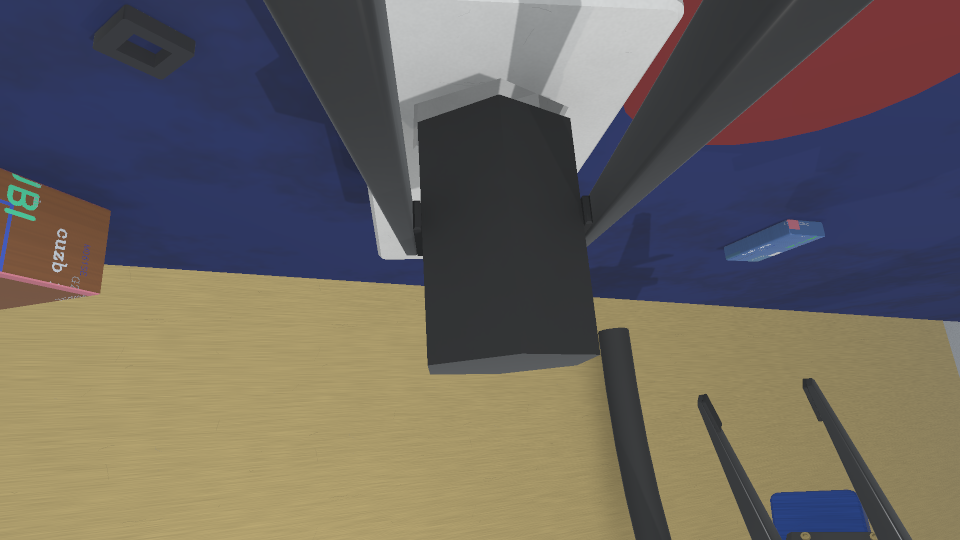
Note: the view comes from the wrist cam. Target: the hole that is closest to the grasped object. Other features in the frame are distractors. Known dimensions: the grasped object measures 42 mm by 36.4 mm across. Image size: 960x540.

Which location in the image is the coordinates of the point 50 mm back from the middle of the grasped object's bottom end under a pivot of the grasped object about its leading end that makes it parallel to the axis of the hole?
(506, 337)
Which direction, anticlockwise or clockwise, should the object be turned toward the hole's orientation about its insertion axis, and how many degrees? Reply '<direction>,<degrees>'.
clockwise,4
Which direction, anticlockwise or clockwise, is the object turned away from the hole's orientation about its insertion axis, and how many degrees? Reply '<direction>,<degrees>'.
anticlockwise,4
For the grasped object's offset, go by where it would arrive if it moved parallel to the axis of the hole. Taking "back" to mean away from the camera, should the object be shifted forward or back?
back
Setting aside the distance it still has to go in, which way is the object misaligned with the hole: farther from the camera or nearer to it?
Nearer
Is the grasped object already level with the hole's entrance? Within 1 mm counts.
No
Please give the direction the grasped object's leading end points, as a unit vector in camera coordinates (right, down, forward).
[-0.07, -0.96, 0.27]
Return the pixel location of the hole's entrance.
(486, 129)
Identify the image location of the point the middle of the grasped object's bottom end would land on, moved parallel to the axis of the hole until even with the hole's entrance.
(489, 116)
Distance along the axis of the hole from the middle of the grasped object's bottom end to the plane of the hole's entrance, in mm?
7.6 mm
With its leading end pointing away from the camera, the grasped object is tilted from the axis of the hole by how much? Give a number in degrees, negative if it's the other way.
0
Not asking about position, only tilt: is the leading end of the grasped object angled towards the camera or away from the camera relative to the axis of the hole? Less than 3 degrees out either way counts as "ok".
ok
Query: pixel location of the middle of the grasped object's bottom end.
(491, 142)
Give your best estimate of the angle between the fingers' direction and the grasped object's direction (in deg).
90 degrees
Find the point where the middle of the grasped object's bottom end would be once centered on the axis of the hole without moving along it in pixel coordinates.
(488, 154)
